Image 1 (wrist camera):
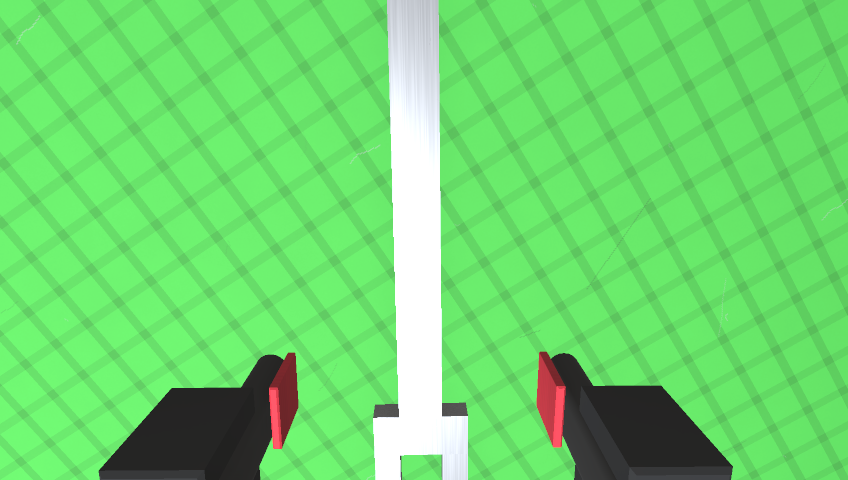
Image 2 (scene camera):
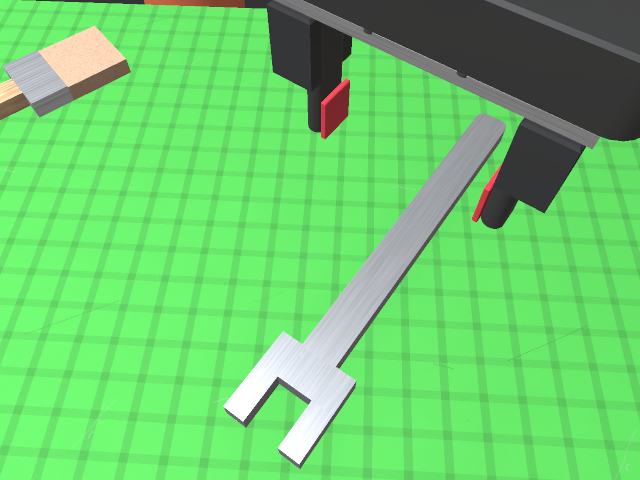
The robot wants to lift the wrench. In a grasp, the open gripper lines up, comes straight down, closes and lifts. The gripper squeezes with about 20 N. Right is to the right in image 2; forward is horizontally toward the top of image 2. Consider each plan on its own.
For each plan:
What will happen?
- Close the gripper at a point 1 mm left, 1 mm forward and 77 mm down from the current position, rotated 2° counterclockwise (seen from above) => The fingers miss it, and close on air.
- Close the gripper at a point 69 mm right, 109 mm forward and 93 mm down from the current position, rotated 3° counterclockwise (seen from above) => It swings in the fingers, since they grip too far from its center of mass.
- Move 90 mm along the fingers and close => It's held firmly, and lifts cleanly.
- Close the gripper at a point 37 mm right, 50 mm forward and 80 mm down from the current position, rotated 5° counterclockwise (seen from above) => The fingers miss it, and close on air.
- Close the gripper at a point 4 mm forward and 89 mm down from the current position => It's held firmly, and lifts cleanly.
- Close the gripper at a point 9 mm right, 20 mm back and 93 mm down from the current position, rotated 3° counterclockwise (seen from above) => It's held firmly, and lifts cleanly.
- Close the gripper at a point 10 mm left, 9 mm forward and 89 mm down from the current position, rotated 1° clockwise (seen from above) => It's held firmly, and lifts cleanly.
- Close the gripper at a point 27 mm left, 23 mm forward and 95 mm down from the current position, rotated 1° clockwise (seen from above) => A finger hits the wrench on the way in.
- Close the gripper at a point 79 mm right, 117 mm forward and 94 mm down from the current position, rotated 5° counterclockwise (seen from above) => A finger catches its edge, and pushes it aside.
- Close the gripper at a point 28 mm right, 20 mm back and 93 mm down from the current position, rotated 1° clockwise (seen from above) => A finger hits the wrench on the way in.
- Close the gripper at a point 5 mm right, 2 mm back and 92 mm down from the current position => It's held firmly, and lifts cleanly.
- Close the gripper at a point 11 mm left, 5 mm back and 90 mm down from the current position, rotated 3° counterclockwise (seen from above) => It's held firmly, and lifts cleanly.
